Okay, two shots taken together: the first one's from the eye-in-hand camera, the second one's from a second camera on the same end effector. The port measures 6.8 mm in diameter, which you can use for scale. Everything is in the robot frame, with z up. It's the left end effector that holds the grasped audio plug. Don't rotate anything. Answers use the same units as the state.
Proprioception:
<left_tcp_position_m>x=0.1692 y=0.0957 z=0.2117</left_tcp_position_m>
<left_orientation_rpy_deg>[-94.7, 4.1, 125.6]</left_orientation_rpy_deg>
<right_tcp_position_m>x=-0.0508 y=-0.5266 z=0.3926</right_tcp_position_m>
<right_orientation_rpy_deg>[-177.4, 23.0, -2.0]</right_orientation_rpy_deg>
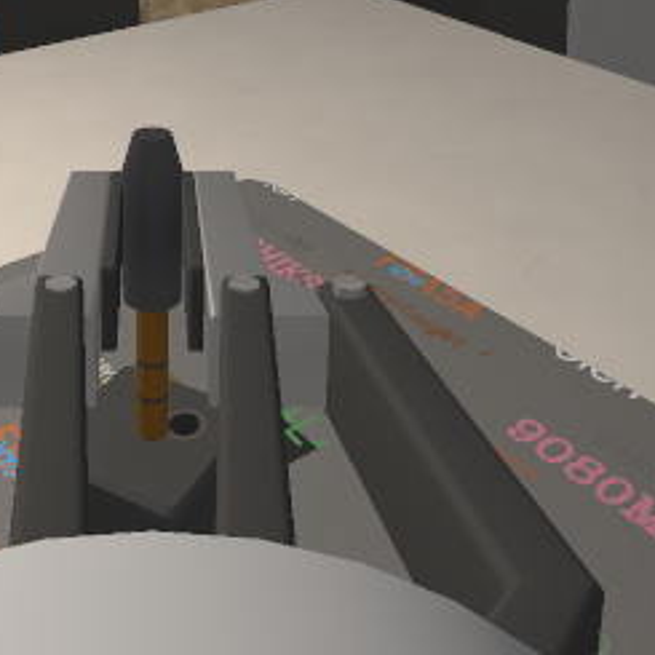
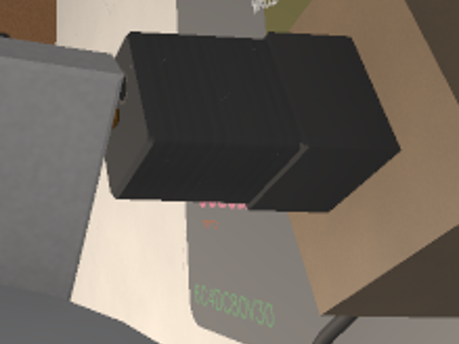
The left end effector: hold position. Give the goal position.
x=0.1692 y=0.0957 z=0.2117
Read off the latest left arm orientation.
[-94.7, 4.1, 125.6]
